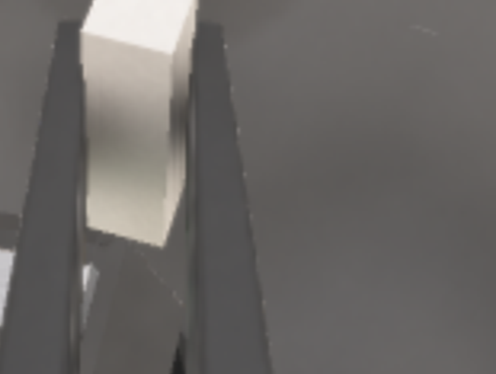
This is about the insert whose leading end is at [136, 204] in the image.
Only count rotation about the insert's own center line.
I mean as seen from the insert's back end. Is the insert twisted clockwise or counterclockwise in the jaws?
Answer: clockwise

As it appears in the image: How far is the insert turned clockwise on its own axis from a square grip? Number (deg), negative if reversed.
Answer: 16

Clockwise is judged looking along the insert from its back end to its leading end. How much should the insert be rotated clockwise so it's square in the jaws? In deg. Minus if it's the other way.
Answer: -16

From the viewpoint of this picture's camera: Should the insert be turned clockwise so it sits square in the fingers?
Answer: no
